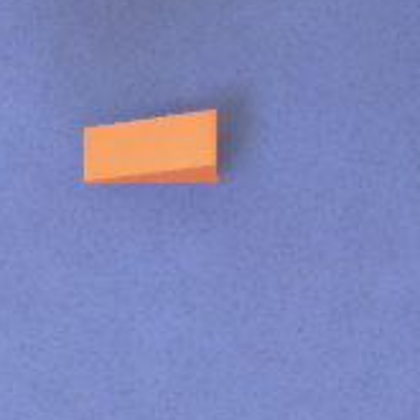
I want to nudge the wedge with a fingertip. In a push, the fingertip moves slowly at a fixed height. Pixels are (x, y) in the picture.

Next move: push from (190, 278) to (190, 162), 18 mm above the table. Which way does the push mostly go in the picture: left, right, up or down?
up

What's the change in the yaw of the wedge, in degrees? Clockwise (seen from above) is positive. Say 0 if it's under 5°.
-19
